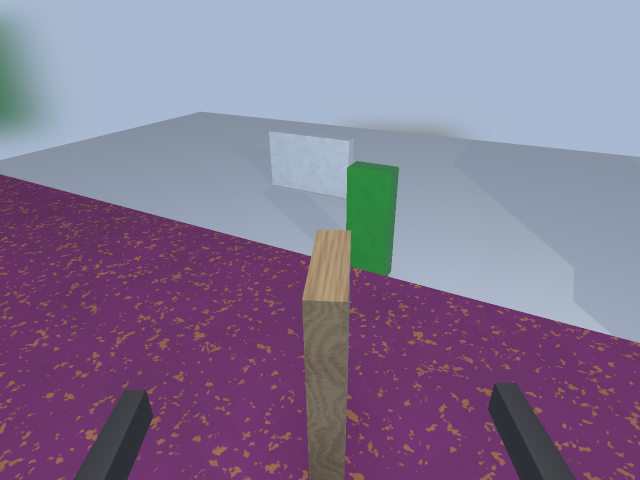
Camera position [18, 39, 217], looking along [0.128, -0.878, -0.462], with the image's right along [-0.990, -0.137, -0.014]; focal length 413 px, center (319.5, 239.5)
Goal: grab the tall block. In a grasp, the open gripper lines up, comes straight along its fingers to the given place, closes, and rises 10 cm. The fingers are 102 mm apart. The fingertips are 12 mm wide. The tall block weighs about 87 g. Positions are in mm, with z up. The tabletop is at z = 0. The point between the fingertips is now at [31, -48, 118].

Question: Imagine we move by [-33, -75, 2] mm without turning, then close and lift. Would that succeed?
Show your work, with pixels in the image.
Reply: Open fingertips: [302, 271] and [530, 266]
Their height above the table: 120 mm
Way in: clear.
The fingers overlap it by 20 mm from their tips.
They only catch its edge, so the first finger pushes it aside.
Answer: No

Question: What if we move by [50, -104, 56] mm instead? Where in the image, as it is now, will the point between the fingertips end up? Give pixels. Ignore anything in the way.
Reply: [244, 129]

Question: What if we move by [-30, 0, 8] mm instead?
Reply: [428, 390]

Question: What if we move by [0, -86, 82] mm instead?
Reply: [347, 75]

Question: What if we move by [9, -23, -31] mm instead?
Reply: [306, 408]
